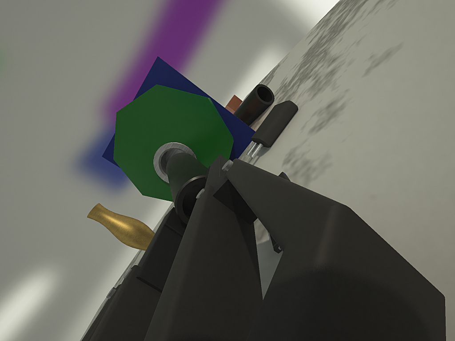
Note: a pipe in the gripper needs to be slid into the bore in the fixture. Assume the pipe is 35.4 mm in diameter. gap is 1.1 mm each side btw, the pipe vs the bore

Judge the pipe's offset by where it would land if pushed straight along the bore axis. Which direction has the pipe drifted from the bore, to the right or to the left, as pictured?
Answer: It has drifted to the right.
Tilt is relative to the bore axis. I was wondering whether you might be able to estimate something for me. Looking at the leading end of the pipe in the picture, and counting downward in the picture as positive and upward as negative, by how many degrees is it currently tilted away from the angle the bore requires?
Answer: +6°
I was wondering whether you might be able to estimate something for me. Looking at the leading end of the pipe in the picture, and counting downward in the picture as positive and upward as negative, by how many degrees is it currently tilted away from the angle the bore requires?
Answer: +6°
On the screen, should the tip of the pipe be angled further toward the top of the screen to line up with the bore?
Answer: Yes
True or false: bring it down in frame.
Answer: True
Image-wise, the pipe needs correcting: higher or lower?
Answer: Lower
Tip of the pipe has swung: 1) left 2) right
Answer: 1
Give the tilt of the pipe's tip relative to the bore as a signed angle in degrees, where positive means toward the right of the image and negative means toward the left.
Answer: -19°
